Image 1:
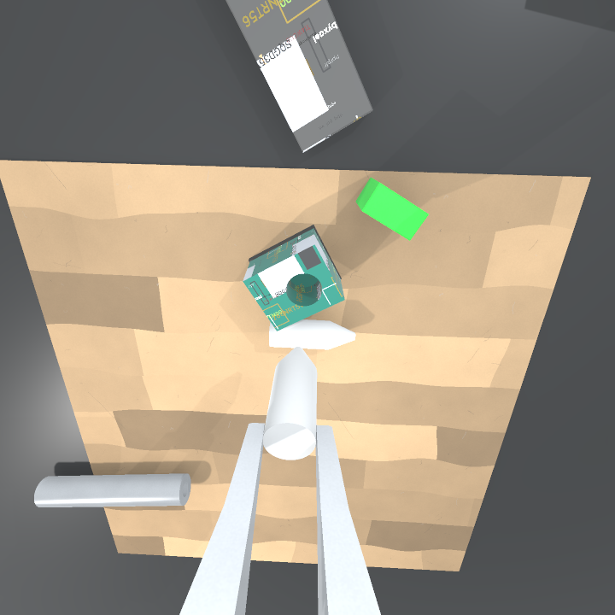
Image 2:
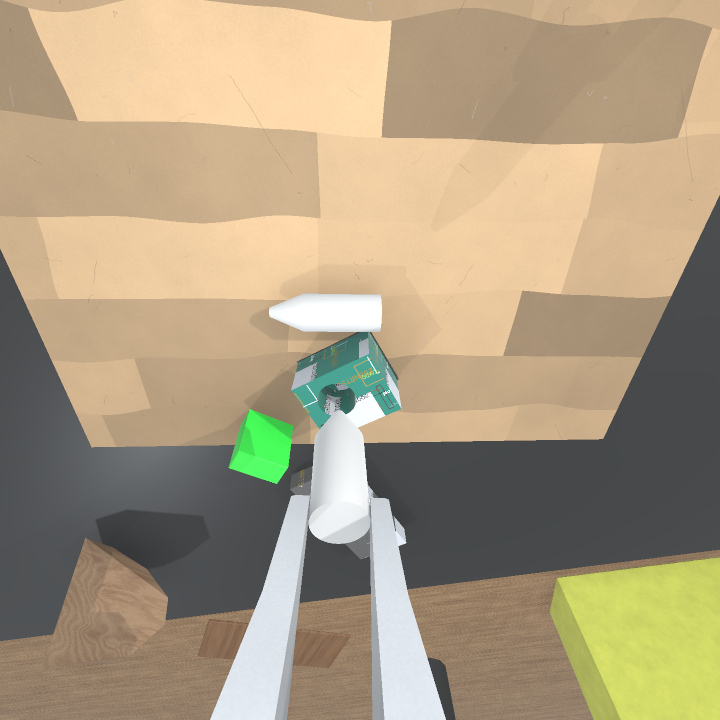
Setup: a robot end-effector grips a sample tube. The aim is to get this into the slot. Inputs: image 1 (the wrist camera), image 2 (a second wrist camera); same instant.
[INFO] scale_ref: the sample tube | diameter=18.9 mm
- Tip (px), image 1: [298, 350]
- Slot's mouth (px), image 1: [304, 290]
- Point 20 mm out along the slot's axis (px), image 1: [304, 307]
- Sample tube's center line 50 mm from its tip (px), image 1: [290, 430]
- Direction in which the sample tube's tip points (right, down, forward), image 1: [0.04, -0.48, 0.88]
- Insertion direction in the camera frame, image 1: [-0.01, -0.48, 0.88]
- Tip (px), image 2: [339, 414]
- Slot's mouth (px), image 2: [336, 400]
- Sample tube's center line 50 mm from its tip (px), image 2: [339, 509]
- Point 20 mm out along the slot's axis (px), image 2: [334, 424]
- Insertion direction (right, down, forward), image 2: [-0.01, -0.48, 0.88]
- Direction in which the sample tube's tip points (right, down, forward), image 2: [-0.05, -0.48, 0.87]
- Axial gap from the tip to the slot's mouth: 3.4 cm
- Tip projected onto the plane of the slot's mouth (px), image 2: [341, 373]
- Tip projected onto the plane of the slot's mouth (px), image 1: [299, 315]
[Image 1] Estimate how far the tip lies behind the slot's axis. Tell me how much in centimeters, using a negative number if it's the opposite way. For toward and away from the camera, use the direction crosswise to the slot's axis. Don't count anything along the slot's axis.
1.6
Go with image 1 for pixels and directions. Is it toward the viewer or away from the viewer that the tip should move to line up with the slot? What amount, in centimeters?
Toward, 1.6 cm
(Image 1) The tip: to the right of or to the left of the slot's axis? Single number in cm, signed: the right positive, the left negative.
-0.3
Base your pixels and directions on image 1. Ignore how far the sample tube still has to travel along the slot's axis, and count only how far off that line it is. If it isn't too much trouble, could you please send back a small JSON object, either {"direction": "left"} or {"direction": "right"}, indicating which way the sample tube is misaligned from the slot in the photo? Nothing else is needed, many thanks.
{"direction": "left"}
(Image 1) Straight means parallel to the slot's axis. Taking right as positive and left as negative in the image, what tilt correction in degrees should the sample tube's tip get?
-2°
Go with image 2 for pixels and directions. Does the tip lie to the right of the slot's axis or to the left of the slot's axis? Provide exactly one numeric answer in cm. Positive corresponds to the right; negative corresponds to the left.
0.2
